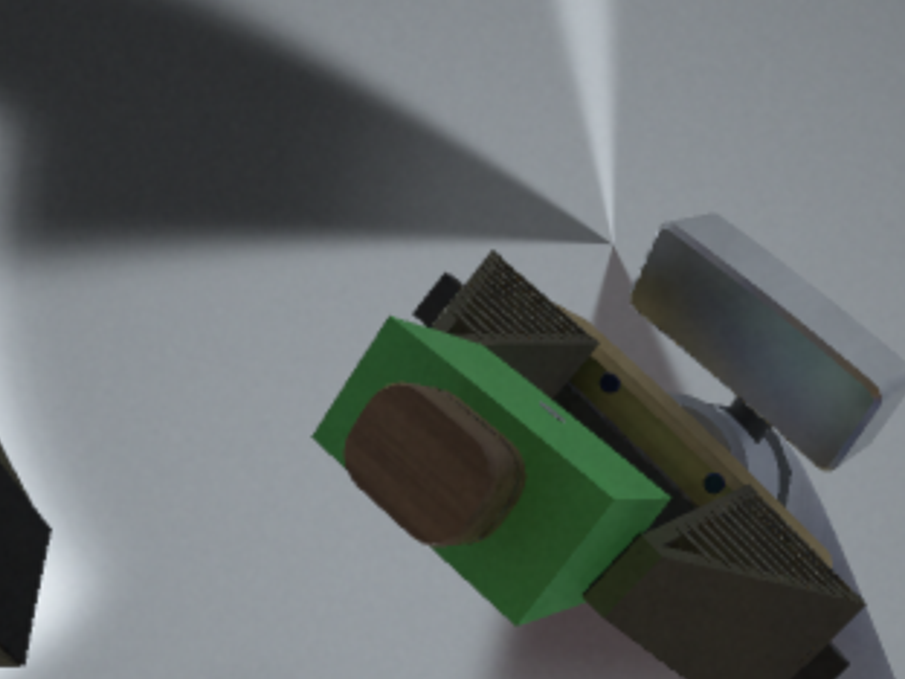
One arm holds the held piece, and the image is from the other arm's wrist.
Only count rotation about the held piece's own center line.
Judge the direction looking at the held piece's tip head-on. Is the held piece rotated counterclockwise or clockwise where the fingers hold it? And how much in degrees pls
counterclockwise, 5°
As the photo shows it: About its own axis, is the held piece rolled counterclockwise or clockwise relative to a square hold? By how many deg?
counterclockwise, 5°
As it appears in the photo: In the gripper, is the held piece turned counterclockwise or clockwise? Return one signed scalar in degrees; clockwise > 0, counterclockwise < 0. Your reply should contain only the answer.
-5
